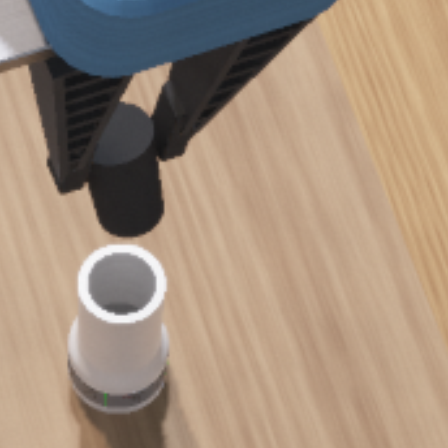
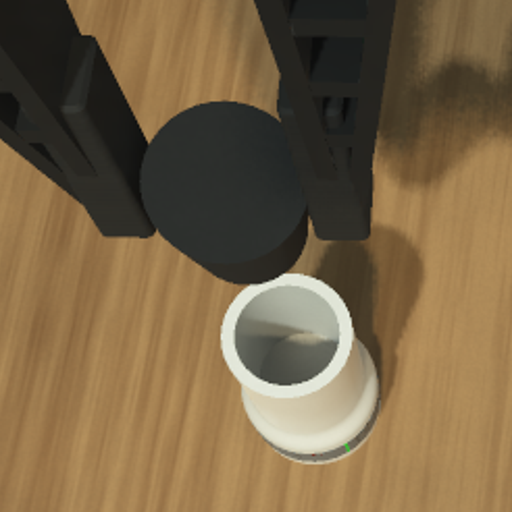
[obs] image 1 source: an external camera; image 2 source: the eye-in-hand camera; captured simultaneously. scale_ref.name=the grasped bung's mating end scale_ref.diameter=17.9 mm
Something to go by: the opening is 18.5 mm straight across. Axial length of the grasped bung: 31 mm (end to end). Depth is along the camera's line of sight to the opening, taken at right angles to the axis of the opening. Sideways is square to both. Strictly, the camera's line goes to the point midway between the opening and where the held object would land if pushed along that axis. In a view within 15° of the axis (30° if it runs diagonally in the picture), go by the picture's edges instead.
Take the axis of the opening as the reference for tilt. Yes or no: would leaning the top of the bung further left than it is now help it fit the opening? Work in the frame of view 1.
no
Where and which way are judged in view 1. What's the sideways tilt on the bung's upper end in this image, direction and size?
Left, 9°
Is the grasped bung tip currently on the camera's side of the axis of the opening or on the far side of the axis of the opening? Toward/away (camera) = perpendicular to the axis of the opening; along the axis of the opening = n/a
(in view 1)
Camera's side
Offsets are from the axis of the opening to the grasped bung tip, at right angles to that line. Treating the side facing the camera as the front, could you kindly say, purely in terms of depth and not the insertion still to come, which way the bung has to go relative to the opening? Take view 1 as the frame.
Toward the back
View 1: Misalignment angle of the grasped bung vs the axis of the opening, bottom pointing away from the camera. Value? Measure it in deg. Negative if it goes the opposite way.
-8
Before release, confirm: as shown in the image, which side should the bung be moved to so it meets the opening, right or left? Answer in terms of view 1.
Left
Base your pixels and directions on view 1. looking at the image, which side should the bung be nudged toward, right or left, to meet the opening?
left
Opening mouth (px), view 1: [121, 283]
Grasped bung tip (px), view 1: [130, 210]
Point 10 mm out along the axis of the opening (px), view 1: [122, 266]
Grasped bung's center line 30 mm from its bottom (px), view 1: [114, 135]
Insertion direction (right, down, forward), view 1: [-0.04, 0.47, 0.88]
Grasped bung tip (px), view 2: [247, 226]
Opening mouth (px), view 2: [287, 334]
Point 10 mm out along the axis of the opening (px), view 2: [279, 318]
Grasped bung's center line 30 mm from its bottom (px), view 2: [226, 183]
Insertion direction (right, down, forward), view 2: [-0.07, 0.26, 0.96]
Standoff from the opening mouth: 46.2 mm
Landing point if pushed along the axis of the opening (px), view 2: [287, 319]
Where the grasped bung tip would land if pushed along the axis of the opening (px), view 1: [126, 292]
